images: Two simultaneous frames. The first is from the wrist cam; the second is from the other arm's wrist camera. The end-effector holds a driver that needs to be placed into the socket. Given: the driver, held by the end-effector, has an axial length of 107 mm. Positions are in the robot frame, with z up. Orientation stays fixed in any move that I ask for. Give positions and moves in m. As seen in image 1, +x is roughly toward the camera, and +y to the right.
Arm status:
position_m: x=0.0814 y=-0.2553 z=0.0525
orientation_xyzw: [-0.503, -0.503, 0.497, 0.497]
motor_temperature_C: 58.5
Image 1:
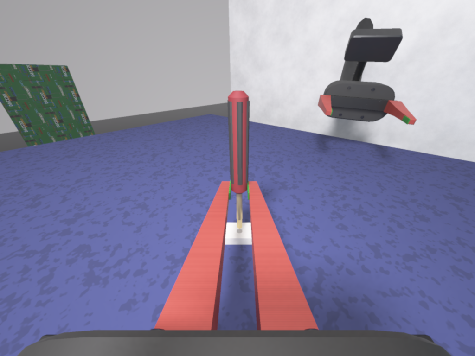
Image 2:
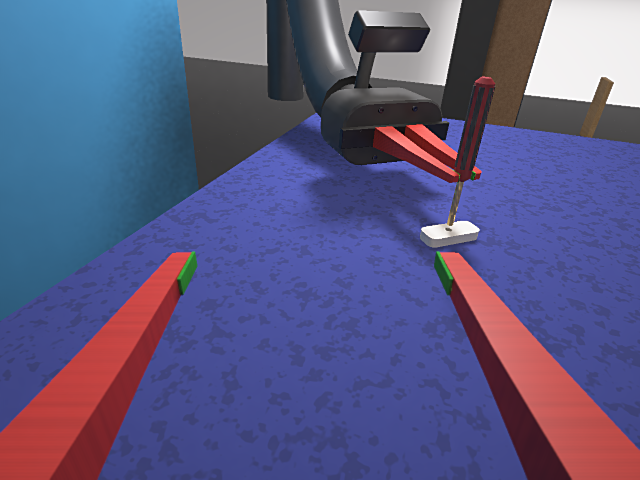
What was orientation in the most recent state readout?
[-0.503, -0.503, 0.497, 0.497]
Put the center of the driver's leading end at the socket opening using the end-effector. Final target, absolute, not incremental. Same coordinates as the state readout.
x=0.0817 y=-0.2553 z=0.0483
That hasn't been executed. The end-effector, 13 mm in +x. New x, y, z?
x=0.0944 y=-0.2553 z=0.0525
